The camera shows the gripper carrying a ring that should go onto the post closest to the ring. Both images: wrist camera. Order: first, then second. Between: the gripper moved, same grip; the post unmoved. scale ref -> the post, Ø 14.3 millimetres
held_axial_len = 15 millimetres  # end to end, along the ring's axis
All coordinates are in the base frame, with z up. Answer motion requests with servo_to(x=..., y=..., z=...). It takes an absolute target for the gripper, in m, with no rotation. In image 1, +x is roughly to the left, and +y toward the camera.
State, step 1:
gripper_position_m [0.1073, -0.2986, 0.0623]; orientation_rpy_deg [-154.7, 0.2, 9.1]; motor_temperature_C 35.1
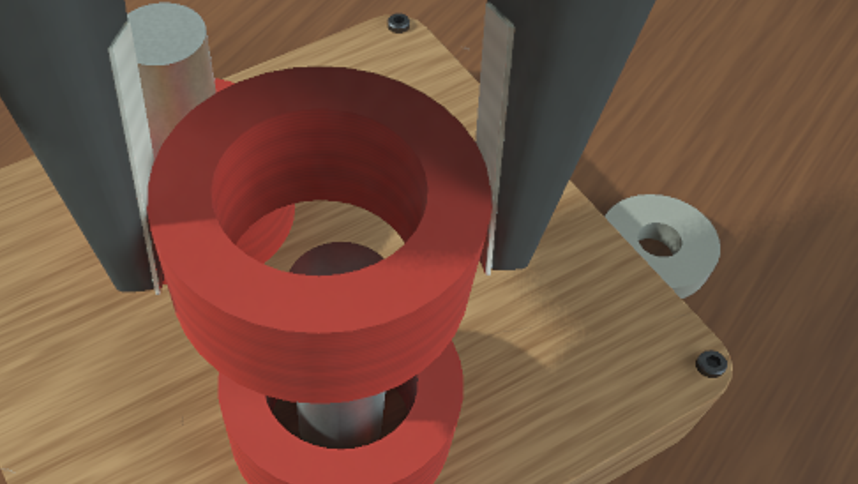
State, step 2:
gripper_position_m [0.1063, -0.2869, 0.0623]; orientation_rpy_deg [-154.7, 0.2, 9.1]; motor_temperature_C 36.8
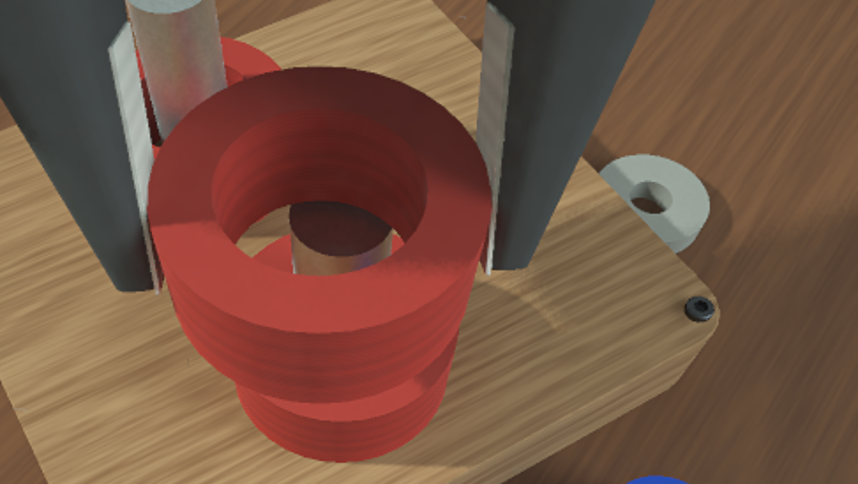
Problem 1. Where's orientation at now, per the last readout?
[-154.7, 0.2, 9.1]
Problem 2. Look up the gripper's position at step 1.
[0.1073, -0.2986, 0.0623]
